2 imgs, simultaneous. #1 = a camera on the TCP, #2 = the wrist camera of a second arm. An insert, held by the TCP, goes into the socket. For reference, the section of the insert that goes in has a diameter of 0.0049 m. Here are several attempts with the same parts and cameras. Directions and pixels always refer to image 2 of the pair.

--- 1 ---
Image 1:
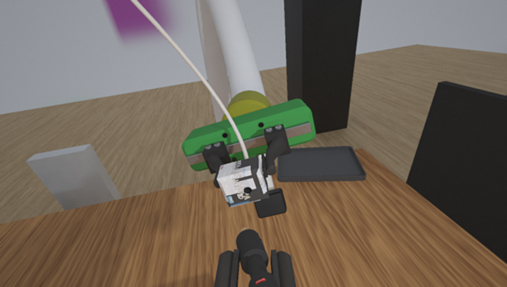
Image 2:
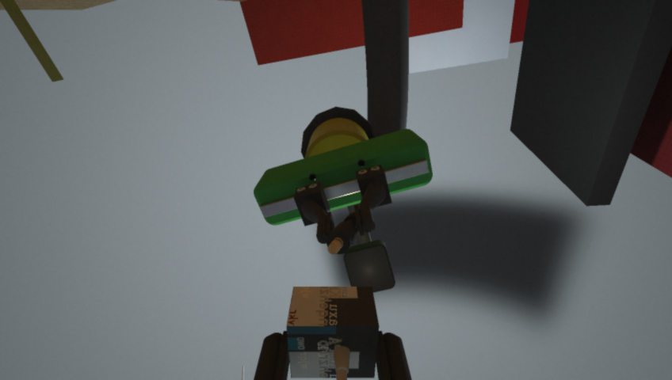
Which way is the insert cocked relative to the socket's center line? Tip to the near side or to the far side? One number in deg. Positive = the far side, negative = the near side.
-13

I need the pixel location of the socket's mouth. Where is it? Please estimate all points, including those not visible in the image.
(340, 305)

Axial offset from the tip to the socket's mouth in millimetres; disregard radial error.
26 mm

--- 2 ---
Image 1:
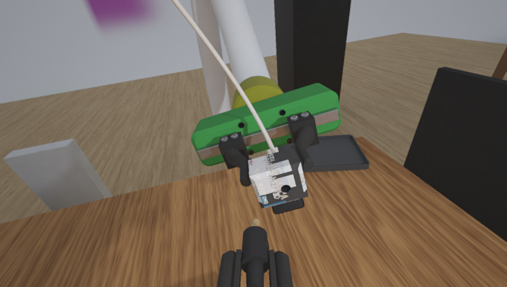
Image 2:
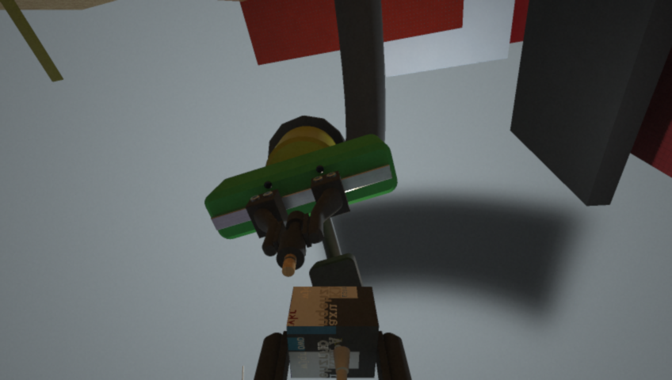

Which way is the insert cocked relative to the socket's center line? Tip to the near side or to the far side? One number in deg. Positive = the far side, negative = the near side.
-3

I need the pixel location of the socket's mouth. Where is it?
(340, 305)

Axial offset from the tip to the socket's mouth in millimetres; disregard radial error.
9 mm

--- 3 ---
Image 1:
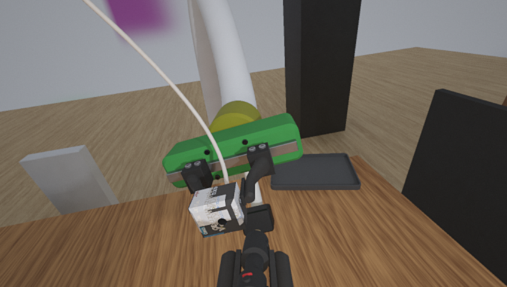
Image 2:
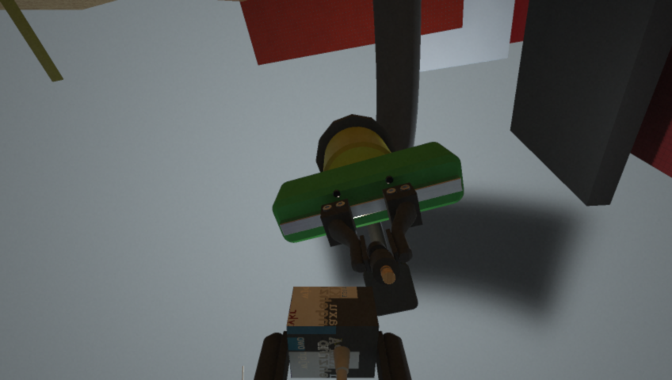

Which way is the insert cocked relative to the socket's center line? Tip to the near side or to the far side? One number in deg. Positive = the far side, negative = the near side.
-22

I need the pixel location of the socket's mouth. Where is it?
(340, 305)

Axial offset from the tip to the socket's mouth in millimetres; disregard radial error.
10 mm

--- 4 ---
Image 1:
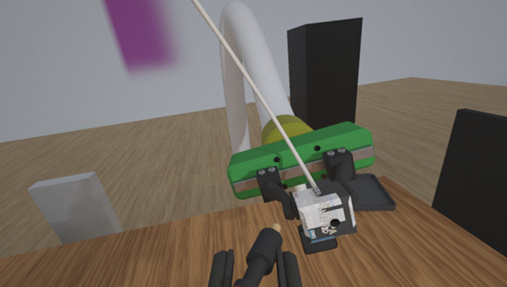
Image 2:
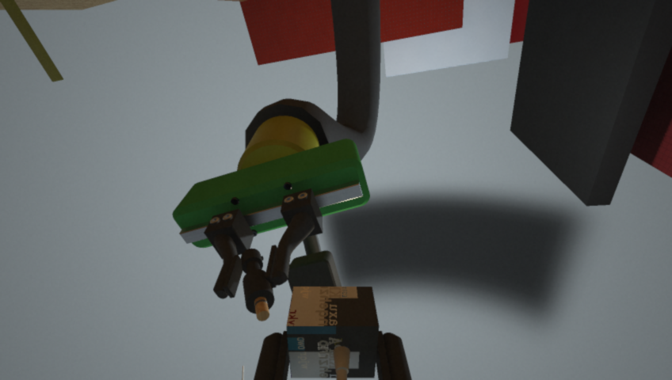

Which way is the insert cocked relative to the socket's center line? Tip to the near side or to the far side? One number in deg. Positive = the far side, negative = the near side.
-8

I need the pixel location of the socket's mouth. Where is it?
(340, 305)

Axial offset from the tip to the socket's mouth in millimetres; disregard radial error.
3 mm
